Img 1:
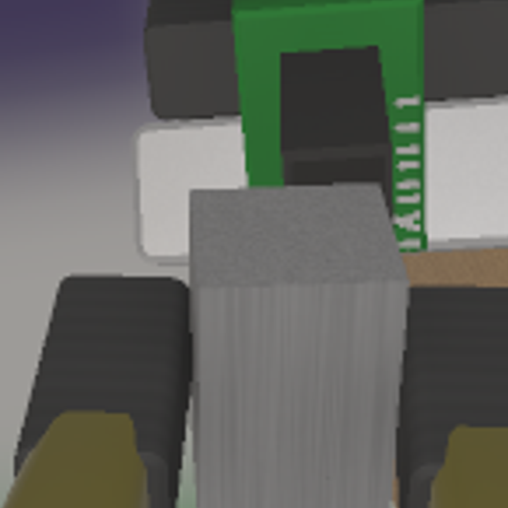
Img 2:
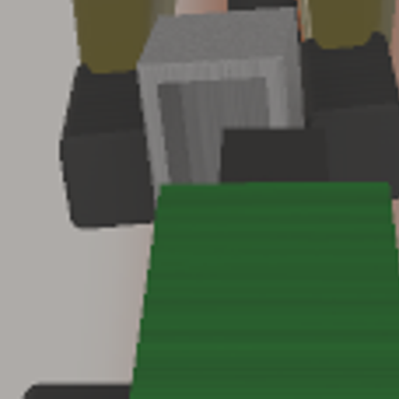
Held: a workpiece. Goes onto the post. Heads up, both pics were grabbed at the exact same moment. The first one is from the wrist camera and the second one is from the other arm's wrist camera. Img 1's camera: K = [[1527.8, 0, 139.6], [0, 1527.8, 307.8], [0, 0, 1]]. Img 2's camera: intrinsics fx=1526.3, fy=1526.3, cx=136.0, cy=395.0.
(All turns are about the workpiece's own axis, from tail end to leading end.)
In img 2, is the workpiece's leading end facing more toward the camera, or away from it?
Toward
